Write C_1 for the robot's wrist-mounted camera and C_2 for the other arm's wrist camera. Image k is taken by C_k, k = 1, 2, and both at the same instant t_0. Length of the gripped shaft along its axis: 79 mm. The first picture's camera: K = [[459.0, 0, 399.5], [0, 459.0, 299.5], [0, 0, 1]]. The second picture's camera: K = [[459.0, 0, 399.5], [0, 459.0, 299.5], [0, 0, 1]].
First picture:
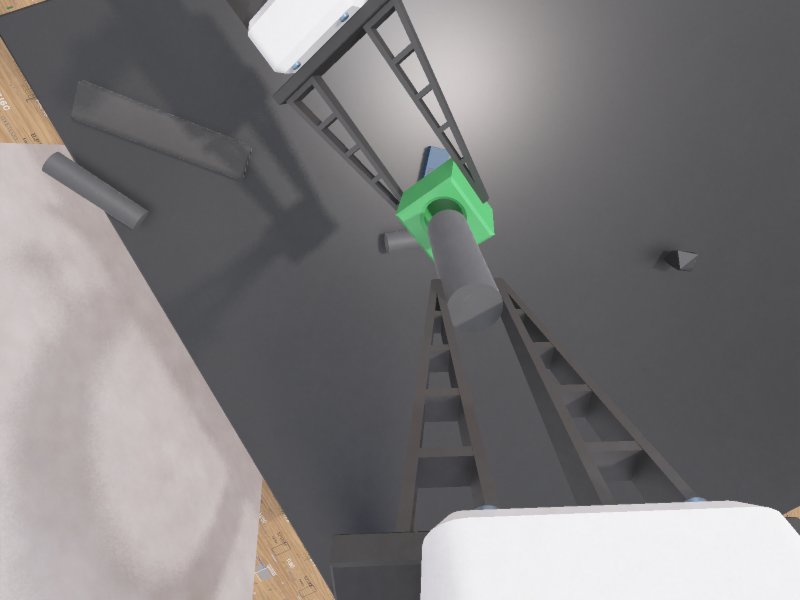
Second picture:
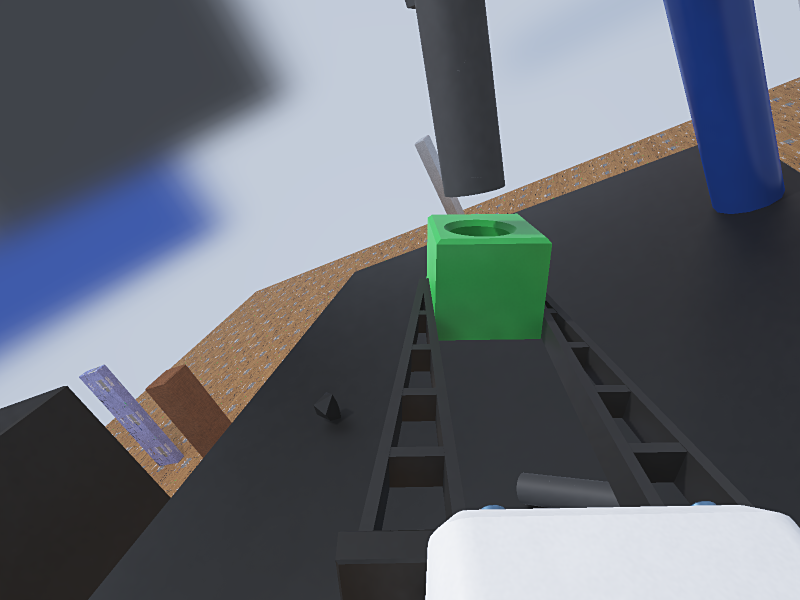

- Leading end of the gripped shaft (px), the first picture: [447, 229]
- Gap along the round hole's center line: 13 mm

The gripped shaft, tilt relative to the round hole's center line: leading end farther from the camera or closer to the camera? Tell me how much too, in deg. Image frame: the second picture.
Closer, 1°
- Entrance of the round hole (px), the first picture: [443, 218]
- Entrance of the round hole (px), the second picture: [479, 227]
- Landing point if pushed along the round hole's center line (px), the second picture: [472, 226]

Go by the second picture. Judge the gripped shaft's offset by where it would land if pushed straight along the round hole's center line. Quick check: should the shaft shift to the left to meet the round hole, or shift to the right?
It should shift to the right.

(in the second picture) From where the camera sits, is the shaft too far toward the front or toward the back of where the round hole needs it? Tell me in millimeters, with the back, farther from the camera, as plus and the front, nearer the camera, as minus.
+1 mm

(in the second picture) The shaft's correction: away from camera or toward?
Toward the camera.
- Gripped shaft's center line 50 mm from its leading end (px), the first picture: [462, 272]
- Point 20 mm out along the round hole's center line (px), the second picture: [483, 168]
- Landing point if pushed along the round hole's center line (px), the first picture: [448, 218]

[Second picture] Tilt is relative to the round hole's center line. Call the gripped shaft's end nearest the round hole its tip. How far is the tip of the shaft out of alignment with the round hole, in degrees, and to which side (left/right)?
11 degrees, right

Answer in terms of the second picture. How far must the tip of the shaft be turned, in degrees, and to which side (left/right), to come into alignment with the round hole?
11 degrees, left
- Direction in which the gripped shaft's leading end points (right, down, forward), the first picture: [-0.04, -0.50, 0.86]
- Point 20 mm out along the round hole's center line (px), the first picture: [441, 235]
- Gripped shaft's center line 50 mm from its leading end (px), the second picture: [453, 28]
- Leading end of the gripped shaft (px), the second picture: [474, 190]
